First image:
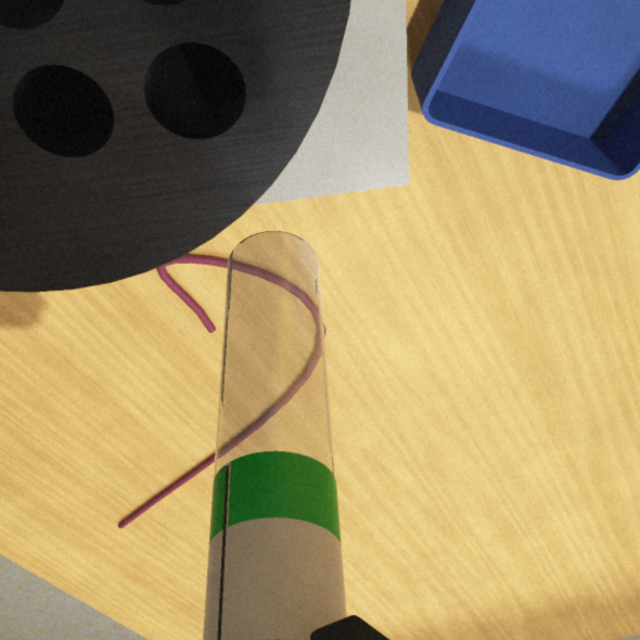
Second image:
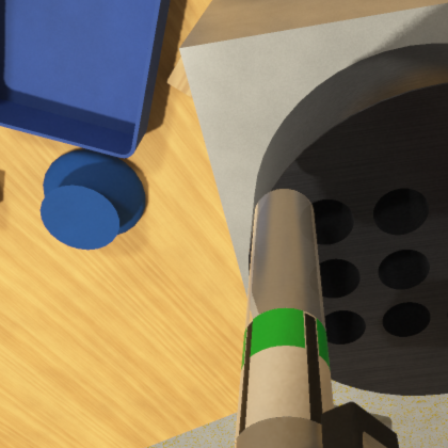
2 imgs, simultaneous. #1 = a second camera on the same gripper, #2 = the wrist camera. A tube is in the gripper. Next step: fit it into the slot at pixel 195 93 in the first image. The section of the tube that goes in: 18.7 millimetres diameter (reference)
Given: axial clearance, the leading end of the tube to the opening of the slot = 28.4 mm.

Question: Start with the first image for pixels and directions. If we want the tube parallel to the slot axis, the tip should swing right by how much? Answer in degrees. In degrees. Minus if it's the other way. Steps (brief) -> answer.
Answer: Tip at (273, 264)
50 mm back along its center line: (274, 471)
If it were straight, that would be at (274, 471)
The difference has a component of 0.0 px right
At about 6.44 px/mm, that's 0.0 / 6.44 = 0.0 mm
Its rear end leans asin(0.0 / 50) = 0° that way
So: 0
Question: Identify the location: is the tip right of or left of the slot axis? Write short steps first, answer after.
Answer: Tip at (273, 264), slot at (195, 93)
Gap along the axis ≈ 28.4 mm
Pushed straight in, it lands at (272, 187)
Its miss has a component of 83.3 px right
Scale that way ≈ 4.51 px/mm
Offset = 83.3 / 4.51 = 18.5 mm
So: Right
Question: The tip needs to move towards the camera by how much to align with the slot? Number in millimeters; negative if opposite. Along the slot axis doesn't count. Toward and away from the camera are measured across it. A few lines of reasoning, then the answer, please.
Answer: The first image: tip at (273, 264), slot at (195, 93)
The second image: tip at (284, 212), slot at (326, 222)
Let g be the gap along the axis, d the offset away from the first image's camera, and s the offset to the right in the first image
s ≈ 18.5 mm
In the first image it looks 29.7 mm out along the axis: 0.45 g + 0.89 d - 0.12 s = 29.7
In the second image it looks -5.0 mm out along the axis: 0.56 g - 0.8 d - 0.2 s = -5.0
Solving: g = 28.4 mm, d = 21.5 mm
So: 21.5
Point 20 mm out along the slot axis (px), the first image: (187, 142)
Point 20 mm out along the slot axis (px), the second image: (330, 254)
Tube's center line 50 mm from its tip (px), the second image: (285, 329)
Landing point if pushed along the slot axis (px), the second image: (283, 170)
